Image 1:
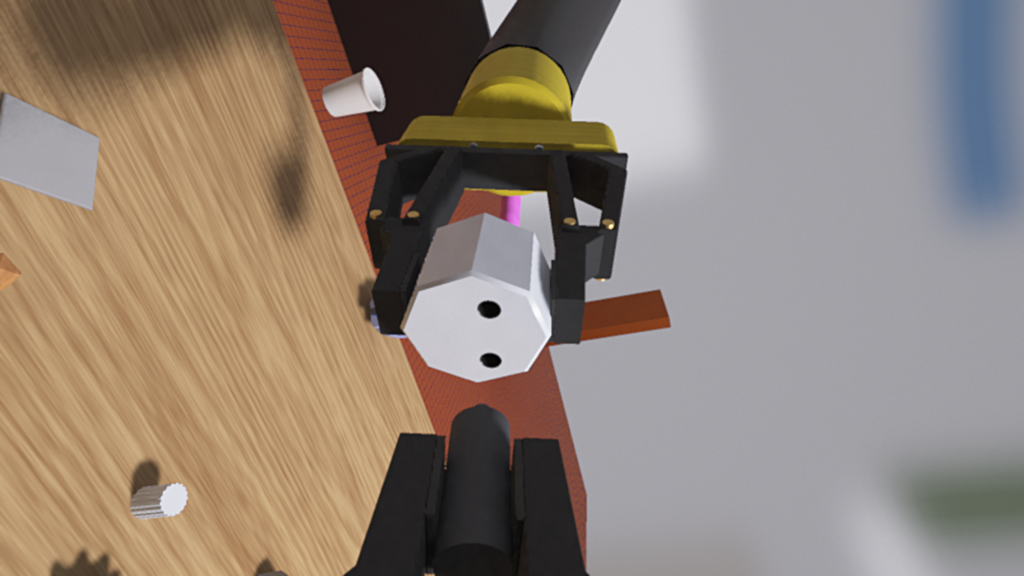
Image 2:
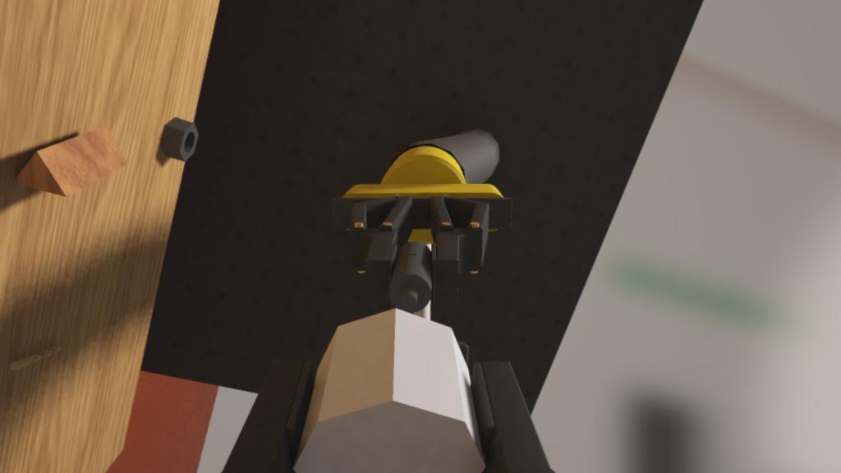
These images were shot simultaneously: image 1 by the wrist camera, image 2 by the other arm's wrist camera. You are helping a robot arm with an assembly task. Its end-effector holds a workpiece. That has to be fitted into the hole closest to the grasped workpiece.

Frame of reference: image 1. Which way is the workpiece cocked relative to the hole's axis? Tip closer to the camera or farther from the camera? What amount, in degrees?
farther, 10.4 degrees
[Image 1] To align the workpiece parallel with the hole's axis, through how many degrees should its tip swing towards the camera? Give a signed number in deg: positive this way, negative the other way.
10.4
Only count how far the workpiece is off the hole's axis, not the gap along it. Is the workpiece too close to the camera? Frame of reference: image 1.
Yes.
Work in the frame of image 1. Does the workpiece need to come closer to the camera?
No.
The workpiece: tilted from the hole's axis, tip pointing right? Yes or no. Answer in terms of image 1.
no
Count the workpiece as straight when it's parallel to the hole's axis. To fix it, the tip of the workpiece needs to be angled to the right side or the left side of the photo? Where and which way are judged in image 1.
It needs to be angled to the right side.
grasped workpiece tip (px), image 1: (481, 411)
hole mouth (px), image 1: (490, 360)
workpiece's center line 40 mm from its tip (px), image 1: (474, 532)
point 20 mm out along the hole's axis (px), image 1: (484, 407)
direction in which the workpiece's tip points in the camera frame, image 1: [-0.03, -0.47, 0.88]
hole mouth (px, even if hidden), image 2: (410, 337)
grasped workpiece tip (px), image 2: (408, 302)
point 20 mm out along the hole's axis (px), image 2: (409, 300)
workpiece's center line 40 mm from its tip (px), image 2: (414, 263)
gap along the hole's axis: 24.7 mm
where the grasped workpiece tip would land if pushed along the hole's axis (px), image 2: (409, 347)
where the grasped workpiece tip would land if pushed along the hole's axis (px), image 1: (490, 351)
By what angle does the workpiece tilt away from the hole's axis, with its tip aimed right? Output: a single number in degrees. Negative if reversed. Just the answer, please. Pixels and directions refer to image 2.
-4.0
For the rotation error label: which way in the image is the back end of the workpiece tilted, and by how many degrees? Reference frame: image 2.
Right, 4.0°
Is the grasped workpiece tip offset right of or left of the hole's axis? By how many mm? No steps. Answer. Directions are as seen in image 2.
left, 0.3 mm
